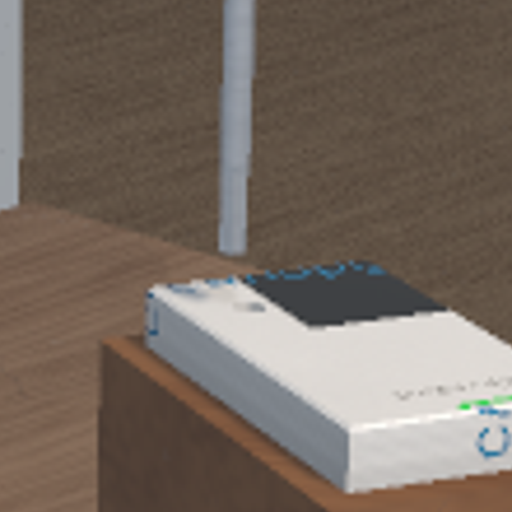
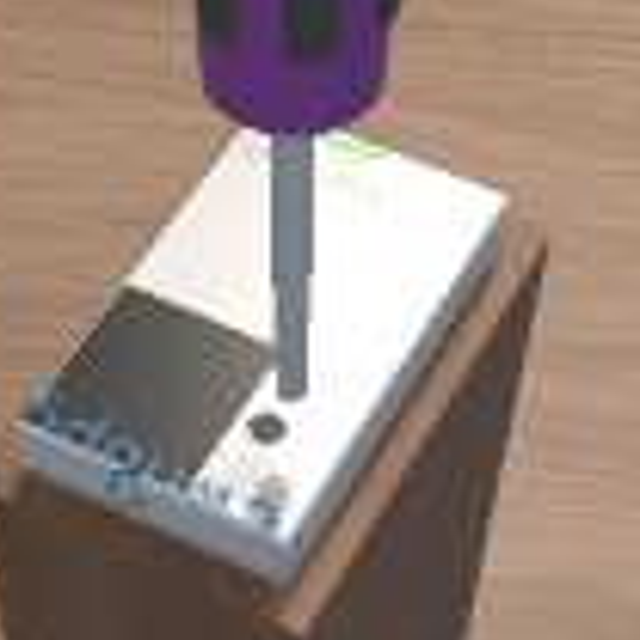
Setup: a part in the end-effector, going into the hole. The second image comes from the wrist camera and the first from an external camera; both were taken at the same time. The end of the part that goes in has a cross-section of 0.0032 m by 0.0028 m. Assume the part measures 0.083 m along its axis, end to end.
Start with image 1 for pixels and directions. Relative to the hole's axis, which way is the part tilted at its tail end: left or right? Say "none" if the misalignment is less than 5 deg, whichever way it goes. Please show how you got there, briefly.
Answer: Tip at (232, 251)
20 mm back along its center line: (237, 76)
If it were straight, that would be at (237, 77)
The difference has a component of 0.4 px right
At about 9.26 px/mm, that's 0.4 / 9.26 = 0.0 mm
Its tail end leans asin(0.0 / 20) = 0° that way
=> none

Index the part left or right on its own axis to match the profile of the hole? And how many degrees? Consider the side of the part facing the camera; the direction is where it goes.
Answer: Can't tell exactly from this view: somewhere between 32 deg left and 11 deg right. I'd look again from closer, or from another side.

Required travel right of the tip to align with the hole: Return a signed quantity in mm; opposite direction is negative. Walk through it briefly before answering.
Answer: Tip at (232, 251), hole at (249, 307)
Gap along the axis ≈ 6.9 mm
Pushed straight in, it lands at (230, 309)
Its miss has a component of 18.2 px left
Scale that way ≈ 9.09 px/mm
Offset = 18.2 / 9.09 = 2.0 mm
=> 2.0
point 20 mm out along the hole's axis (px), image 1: (253, 135)
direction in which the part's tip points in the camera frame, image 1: [0.01, 0.97, 0.26]
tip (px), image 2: (291, 391)
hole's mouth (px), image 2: (267, 428)
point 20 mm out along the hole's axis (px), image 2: (268, 282)
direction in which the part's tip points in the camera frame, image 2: [-0.01, 0.48, 0.88]
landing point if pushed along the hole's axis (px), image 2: (290, 437)
